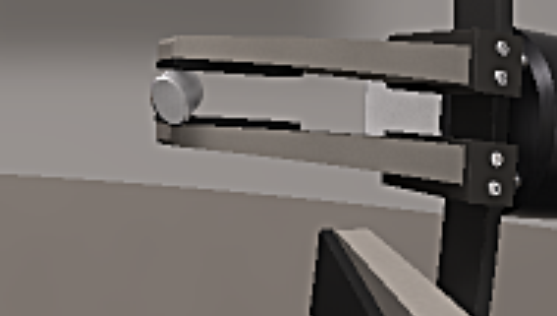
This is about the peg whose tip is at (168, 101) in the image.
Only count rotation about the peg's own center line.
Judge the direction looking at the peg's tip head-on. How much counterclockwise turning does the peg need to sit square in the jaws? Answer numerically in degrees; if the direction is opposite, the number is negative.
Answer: -26
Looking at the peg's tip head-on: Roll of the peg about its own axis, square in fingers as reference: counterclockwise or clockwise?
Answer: Counterclockwise
